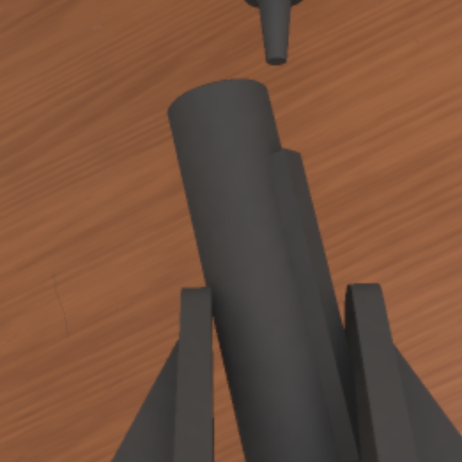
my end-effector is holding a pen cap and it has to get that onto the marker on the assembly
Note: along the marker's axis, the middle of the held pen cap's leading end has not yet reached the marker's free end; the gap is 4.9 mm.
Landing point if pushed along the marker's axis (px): (216, 65)
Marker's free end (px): (276, 61)
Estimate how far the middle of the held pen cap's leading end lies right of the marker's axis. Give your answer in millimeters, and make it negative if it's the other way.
-8.0
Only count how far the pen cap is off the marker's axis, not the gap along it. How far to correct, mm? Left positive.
-8.0 mm
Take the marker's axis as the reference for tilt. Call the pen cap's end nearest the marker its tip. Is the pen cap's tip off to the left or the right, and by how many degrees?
The left, 11°
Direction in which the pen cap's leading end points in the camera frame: [-0.22, -0.96, 0.17]
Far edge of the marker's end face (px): (276, 65)
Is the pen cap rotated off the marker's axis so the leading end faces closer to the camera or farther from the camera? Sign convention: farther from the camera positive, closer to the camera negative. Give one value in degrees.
2
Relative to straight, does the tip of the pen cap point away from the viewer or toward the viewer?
away
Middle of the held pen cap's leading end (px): (217, 100)
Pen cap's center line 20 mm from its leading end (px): (250, 243)
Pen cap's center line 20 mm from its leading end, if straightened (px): (220, 248)
